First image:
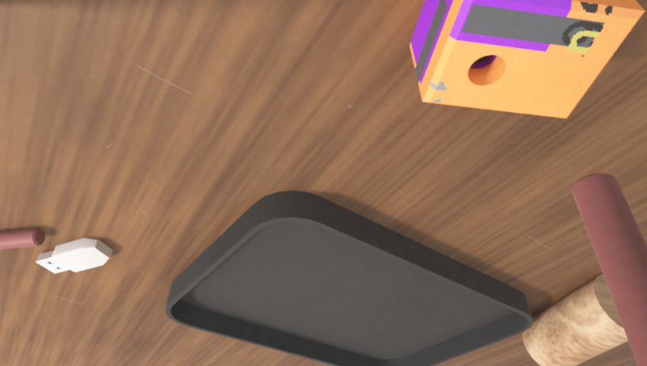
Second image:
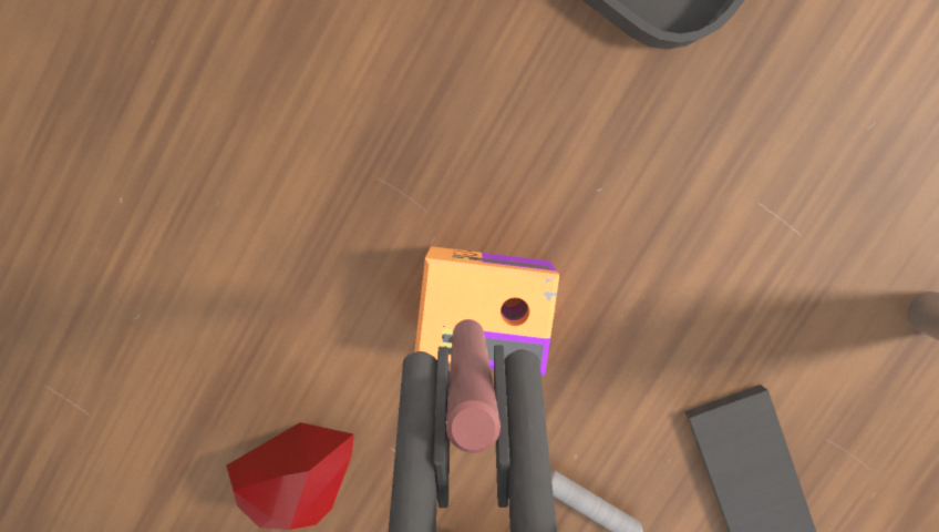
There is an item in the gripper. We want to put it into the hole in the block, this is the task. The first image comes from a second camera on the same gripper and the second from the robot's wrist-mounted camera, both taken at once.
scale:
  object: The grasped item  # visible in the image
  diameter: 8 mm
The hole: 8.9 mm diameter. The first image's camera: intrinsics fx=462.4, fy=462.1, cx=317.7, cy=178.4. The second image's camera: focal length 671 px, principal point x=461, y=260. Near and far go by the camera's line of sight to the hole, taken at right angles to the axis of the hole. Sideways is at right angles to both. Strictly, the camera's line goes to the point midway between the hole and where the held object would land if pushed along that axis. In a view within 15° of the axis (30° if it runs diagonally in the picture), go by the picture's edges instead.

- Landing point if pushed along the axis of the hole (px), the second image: x=469, y=304
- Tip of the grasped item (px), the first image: x=592, y=183
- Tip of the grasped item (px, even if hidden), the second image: x=468, y=334
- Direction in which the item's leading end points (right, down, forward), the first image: [0.02, -0.80, 0.60]
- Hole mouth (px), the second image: x=515, y=311

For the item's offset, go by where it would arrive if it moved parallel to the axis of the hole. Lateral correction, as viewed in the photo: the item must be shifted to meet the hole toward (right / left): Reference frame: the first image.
Left
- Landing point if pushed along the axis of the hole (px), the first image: x=539, y=78
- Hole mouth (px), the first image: x=486, y=70
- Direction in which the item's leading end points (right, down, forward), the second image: [0.00, -0.09, 1.00]
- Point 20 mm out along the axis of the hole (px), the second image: x=519, y=328
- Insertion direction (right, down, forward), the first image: [0.00, -0.76, 0.66]

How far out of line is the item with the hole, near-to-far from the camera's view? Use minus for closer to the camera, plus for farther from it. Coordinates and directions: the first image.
+9.8 mm

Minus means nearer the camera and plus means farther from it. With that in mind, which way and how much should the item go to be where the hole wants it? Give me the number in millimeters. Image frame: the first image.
-9.8 mm
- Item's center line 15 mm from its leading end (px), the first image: x=620, y=250
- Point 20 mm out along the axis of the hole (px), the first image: x=509, y=127
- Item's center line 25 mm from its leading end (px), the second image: x=469, y=357

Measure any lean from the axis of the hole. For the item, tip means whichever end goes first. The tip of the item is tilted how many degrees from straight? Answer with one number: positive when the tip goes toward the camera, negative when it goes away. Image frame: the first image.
+2.4°

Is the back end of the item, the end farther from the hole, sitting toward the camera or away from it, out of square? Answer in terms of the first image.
Away from it

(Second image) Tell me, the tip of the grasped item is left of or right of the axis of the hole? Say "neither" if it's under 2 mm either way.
Left

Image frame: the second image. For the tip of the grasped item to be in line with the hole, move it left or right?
Right
